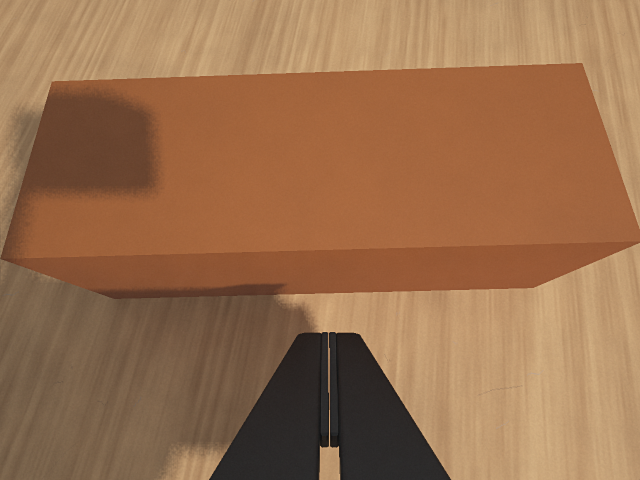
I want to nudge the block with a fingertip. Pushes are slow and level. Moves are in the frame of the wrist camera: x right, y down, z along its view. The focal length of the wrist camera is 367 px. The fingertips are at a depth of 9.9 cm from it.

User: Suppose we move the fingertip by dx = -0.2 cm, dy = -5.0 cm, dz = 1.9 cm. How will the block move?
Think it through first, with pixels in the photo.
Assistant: The push goes from [328, 337] to [320, 164].
In the photo, it goes mostly up.
The center of mass is at [318, 195]. Projected to the push's height, it's at [316, 161].
The push's line passes through the center of mass.
Pushing up, through the center of mass, slides it with almost no turn.
Answer: It slides along with almost no turn.

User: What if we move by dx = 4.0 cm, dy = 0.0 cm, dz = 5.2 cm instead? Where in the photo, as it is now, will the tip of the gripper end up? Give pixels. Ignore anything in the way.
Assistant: [422, 303]

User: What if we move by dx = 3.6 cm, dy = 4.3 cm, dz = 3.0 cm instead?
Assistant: [427, 437]

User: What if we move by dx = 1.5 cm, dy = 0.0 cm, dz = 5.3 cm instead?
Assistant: [363, 303]

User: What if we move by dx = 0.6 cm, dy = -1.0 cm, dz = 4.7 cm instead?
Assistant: [341, 281]
